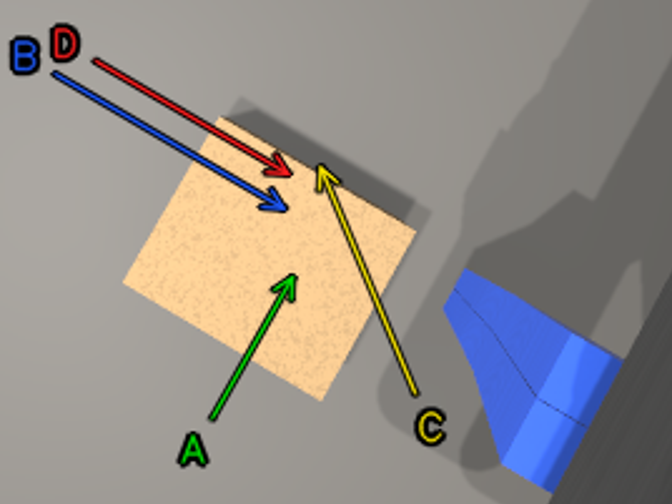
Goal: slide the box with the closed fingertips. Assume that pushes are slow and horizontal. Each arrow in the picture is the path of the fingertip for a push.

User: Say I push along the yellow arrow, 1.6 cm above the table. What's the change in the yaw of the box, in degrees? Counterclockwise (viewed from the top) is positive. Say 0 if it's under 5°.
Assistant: 35
